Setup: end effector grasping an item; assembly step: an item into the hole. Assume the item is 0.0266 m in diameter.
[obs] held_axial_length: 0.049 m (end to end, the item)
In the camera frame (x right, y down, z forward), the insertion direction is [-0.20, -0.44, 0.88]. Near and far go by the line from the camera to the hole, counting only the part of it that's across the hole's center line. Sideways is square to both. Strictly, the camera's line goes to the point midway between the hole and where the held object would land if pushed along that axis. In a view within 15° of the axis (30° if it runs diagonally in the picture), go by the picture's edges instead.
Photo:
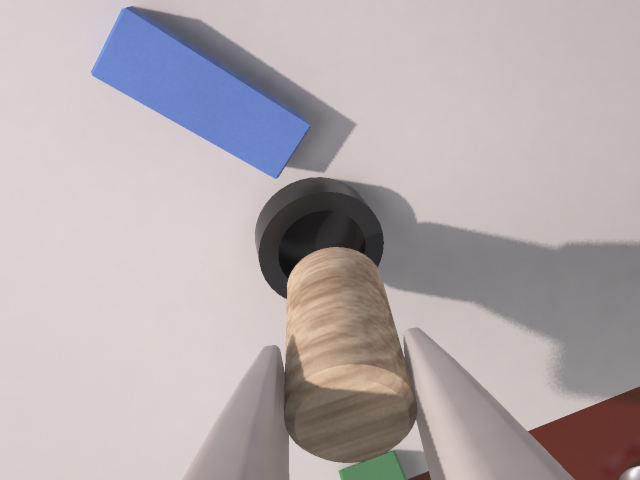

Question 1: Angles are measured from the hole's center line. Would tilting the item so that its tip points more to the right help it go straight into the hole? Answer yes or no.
no
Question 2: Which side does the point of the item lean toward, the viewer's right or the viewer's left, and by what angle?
The viewer's right, 9°
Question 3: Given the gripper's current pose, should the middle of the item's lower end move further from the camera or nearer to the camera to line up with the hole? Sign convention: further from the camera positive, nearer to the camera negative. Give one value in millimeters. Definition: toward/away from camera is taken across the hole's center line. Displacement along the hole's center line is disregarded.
-4
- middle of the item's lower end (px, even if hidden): [334, 285]
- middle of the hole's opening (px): [322, 251]
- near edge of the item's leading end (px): [320, 252]
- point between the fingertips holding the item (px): [344, 361]
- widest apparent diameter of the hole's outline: 89 px
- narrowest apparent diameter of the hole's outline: 77 px
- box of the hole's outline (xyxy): [278, 210, 365, 289]
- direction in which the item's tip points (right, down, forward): [-0.04, -0.47, 0.88]
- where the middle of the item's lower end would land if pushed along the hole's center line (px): [324, 262]
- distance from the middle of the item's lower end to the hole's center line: 4 mm
